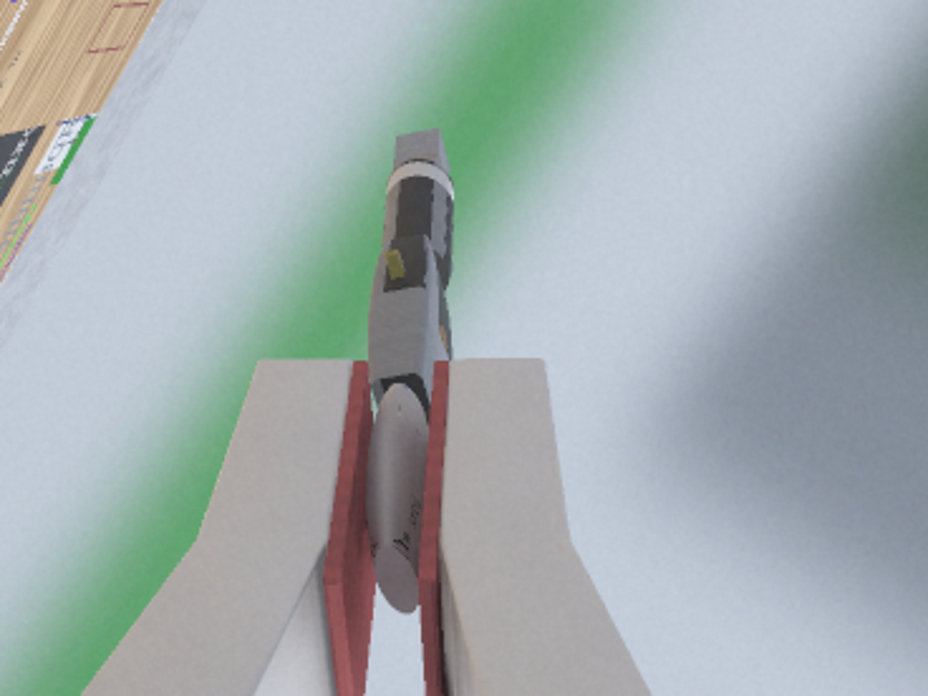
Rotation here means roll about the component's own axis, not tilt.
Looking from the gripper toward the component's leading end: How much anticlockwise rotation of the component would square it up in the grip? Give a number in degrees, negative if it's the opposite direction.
-11
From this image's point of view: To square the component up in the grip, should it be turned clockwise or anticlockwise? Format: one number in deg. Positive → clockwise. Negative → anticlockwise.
+11
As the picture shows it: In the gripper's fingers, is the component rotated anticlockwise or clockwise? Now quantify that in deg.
anticlockwise, 11°
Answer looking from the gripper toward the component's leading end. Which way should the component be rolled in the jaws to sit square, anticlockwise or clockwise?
clockwise
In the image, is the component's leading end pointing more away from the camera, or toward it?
away
